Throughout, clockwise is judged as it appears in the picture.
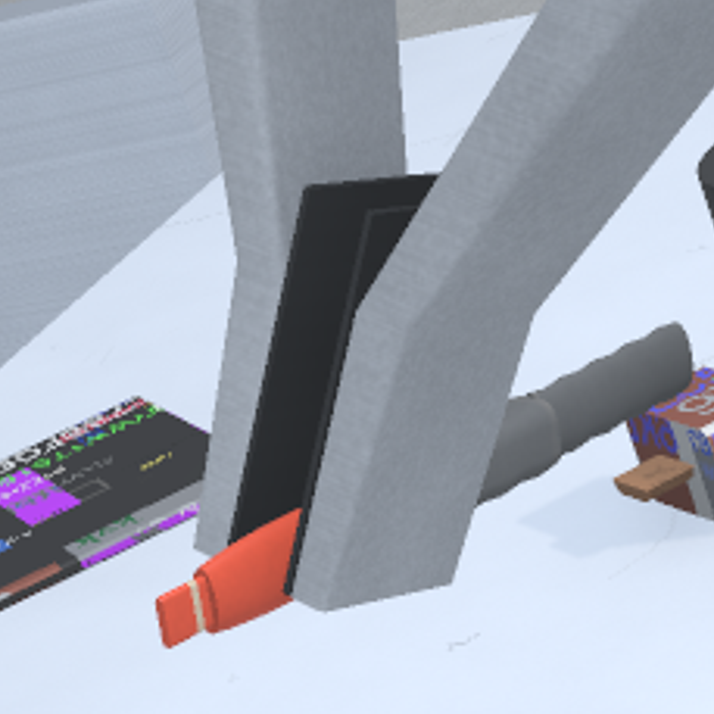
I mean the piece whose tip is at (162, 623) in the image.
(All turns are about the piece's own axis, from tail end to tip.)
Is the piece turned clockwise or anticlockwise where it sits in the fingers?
Anticlockwise
